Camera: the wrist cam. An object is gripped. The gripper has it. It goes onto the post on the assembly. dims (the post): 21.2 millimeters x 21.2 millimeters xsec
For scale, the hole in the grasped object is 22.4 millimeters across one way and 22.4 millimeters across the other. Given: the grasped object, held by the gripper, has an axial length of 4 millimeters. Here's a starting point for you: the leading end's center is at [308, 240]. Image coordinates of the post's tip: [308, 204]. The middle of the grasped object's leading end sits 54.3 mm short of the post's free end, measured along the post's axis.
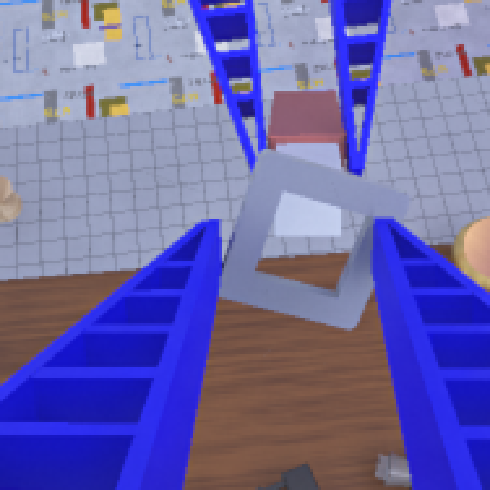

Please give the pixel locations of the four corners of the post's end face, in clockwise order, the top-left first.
[273, 171], [342, 170], [341, 235], [274, 236]

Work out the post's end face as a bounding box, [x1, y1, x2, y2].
[273, 170, 342, 236]

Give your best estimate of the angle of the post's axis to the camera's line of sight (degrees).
19

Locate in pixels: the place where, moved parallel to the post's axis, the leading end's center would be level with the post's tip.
[306, 176]

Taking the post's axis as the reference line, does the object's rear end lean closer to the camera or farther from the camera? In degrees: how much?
2° farther

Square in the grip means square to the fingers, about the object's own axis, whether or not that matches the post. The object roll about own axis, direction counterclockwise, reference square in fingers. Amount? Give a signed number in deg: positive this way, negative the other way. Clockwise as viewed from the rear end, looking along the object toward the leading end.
-20

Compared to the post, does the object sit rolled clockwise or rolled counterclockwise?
clockwise

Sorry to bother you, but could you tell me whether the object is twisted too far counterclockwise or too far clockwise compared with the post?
Clockwise

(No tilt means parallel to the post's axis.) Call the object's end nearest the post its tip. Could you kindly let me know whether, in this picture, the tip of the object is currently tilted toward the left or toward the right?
The tip is tilted toward the left.

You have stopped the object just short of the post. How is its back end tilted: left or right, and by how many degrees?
Right, 8°

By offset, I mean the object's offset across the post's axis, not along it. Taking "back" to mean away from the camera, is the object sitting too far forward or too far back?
too far forward
